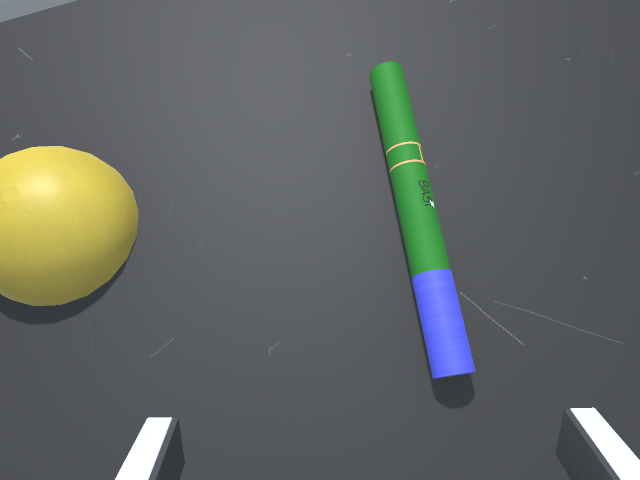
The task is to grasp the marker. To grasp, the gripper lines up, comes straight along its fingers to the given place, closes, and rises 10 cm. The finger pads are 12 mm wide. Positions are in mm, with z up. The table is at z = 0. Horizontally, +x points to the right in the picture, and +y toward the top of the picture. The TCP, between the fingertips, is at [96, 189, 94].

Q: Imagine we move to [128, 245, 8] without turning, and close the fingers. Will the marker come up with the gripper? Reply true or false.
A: true

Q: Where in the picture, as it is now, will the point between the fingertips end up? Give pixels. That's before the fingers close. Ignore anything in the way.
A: [425, 278]

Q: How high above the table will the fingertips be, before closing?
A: 8 mm

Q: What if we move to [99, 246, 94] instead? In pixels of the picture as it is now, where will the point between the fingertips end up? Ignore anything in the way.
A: [375, 182]

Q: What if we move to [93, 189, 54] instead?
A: [348, 429]

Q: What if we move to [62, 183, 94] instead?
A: [206, 465]

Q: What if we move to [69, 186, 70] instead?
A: [256, 443]
